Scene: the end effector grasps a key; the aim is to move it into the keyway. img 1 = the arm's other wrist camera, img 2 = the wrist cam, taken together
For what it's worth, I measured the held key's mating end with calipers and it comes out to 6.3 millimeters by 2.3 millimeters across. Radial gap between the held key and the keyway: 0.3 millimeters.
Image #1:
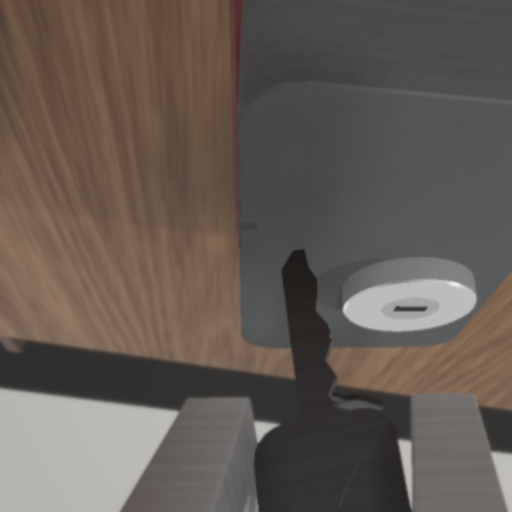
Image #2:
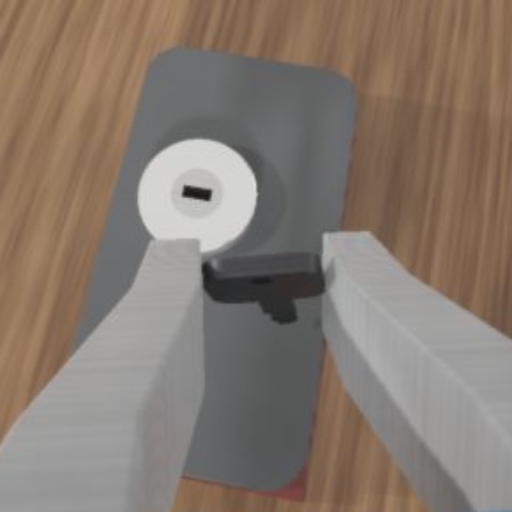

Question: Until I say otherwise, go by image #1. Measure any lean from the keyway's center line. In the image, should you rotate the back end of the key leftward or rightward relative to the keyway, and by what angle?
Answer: Leftward, 6.7°
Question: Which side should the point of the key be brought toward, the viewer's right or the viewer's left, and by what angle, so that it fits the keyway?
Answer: The viewer's right, 6.7°
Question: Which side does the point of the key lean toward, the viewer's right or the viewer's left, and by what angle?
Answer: The viewer's left, 6.7°
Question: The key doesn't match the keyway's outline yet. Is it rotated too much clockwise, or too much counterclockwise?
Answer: It's rotated too much counterclockwise.
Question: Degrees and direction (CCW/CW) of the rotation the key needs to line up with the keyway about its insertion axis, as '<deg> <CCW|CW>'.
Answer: 13.5 CW
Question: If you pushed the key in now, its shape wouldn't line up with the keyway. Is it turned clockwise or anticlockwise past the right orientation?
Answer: It's turned anticlockwise past it.
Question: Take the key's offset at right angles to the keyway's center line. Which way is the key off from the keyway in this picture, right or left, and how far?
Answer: Left, 19.8 mm
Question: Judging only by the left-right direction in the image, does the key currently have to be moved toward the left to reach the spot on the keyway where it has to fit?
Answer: No
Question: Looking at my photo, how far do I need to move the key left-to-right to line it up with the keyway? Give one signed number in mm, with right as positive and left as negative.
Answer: +19.8 mm
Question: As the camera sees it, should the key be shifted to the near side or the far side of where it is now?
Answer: the far side
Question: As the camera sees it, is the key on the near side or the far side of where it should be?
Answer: the near side
